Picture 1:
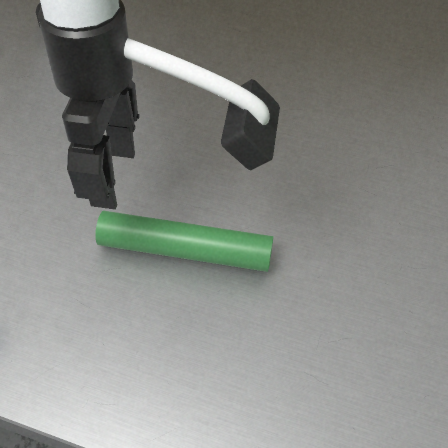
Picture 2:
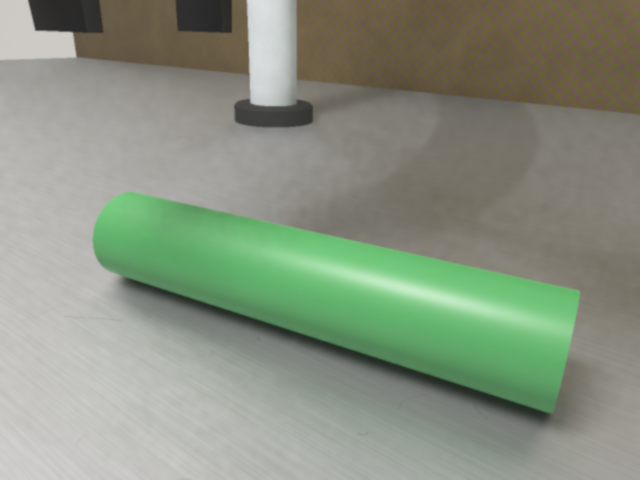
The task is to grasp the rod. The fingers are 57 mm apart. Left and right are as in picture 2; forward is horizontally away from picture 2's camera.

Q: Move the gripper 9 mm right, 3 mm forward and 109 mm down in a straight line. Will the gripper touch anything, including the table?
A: Yes
